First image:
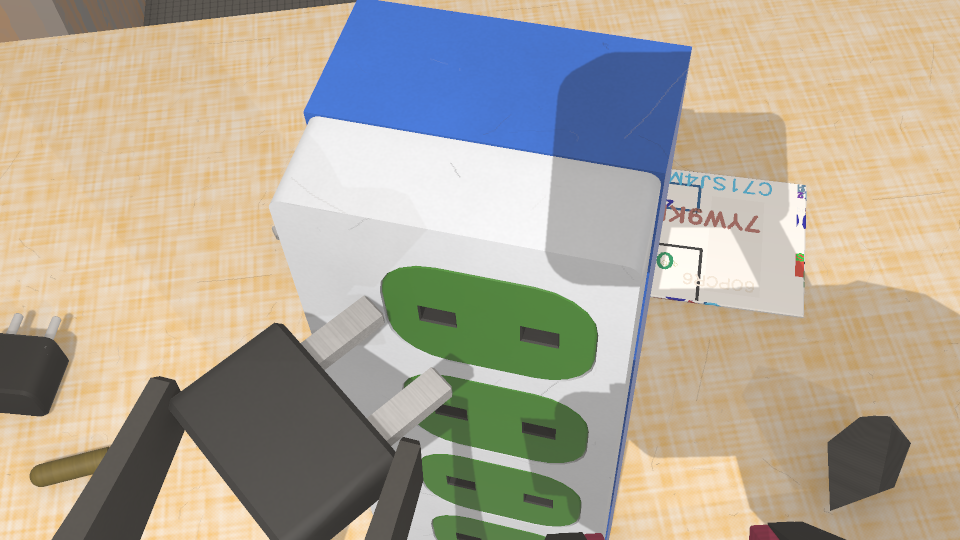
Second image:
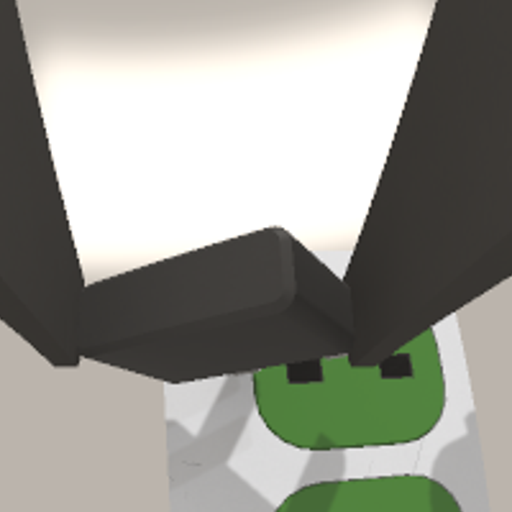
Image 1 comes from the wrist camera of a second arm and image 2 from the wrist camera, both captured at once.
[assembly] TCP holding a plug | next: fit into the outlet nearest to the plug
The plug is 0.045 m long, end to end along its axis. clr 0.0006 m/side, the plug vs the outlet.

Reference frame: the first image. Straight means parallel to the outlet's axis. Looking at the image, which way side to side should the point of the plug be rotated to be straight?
Left
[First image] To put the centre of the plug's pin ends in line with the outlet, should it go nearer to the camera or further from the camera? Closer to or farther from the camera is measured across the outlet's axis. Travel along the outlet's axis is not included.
Nearer
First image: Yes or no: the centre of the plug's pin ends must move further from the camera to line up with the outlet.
No
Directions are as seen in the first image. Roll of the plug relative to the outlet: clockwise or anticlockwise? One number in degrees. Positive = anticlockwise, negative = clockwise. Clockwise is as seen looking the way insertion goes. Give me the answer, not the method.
-3
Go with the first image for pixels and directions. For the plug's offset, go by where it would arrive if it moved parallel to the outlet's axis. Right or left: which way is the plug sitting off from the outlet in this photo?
left
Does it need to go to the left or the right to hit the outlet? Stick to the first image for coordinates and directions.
right
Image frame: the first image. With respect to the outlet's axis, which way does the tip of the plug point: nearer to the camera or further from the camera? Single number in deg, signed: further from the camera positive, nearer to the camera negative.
-12
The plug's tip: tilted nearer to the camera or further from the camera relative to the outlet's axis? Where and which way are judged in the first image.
Nearer
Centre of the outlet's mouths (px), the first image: x=487, y=327
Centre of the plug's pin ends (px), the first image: x=409, y=343
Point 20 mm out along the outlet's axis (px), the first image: x=462, y=411
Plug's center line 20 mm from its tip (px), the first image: x=331, y=404
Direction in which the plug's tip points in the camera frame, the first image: [0.75, -0.58, 0.30]
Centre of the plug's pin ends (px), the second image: x=293, y=357
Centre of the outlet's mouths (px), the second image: x=351, y=368
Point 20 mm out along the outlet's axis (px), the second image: x=375, y=335
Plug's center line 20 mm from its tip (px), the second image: x=248, y=334
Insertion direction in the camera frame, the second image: [0.00, 0.29, 0.96]
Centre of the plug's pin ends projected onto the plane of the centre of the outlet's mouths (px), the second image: x=288, y=369
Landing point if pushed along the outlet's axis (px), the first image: x=420, y=311
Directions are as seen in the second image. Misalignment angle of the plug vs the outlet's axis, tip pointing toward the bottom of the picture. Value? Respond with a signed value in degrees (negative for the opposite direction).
-5
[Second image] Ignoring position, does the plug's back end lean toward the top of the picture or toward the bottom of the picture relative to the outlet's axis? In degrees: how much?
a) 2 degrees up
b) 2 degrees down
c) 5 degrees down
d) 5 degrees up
c
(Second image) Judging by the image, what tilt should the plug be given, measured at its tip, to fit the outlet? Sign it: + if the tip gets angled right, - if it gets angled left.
-34°
